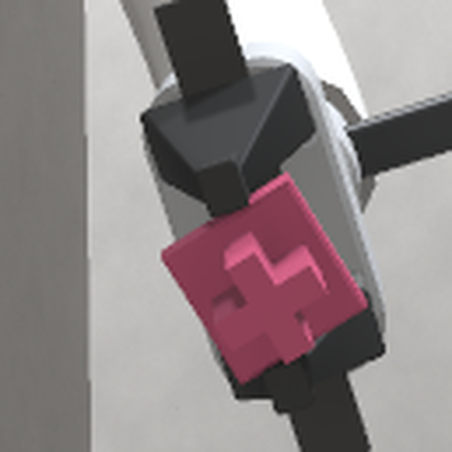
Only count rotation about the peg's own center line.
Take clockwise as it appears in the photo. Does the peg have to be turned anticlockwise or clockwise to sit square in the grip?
clockwise
